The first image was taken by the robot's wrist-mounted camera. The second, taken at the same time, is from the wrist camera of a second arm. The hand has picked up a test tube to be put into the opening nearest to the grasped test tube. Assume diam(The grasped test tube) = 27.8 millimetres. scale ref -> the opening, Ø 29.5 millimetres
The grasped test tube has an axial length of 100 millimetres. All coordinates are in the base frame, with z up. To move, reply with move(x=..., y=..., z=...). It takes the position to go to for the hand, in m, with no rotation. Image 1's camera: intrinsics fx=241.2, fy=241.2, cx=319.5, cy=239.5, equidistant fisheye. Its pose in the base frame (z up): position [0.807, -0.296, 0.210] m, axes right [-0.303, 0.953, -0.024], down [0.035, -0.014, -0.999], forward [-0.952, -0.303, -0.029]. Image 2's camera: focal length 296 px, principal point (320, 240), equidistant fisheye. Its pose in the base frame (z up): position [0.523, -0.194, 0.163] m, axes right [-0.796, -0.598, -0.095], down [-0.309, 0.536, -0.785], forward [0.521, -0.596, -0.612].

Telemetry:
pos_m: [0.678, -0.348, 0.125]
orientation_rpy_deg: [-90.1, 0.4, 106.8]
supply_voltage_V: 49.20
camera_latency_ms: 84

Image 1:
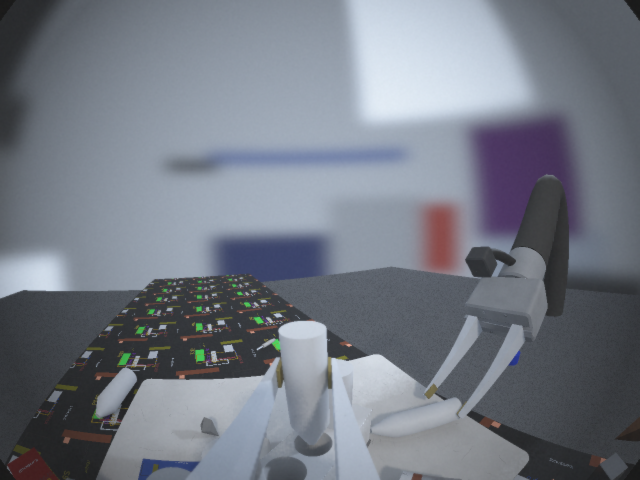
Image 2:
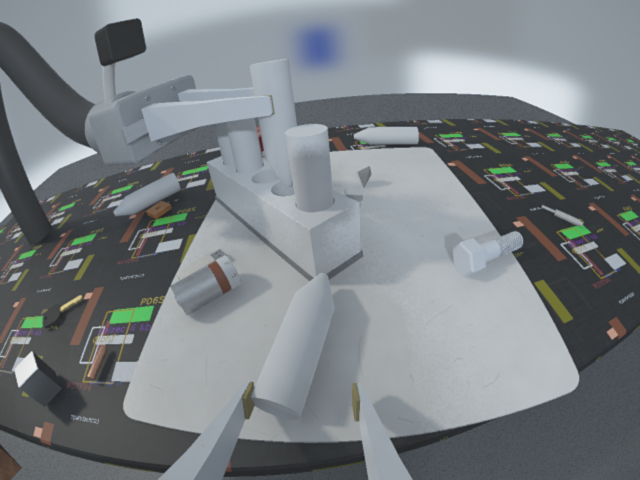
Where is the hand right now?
[0.678, -0.348, 0.125]
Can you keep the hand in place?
move(x=0.678, y=-0.348, z=0.125)
